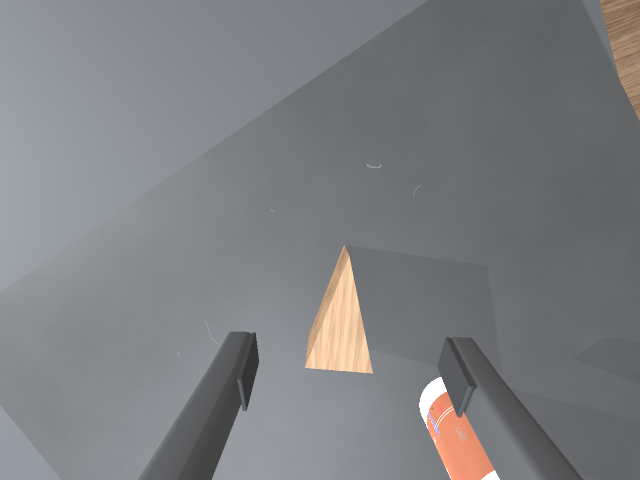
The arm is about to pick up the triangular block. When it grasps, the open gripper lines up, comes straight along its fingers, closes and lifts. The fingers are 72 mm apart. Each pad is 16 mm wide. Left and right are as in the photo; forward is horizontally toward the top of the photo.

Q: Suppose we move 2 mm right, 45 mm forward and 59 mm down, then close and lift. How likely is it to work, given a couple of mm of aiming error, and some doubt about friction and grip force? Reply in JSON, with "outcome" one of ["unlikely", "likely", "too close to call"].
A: {"outcome": "too close to call"}

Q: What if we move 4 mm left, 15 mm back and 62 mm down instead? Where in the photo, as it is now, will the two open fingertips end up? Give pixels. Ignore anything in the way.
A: [274, 319] and [391, 322]

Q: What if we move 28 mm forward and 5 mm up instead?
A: [252, 281] and [450, 285]

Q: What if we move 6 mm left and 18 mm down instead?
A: [252, 328] and [411, 333]

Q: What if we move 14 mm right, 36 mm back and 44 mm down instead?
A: [303, 369] and [431, 372]

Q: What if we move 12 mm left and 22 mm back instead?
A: [229, 398] and [407, 404]

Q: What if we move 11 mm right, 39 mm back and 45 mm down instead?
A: [297, 372] and [424, 375]
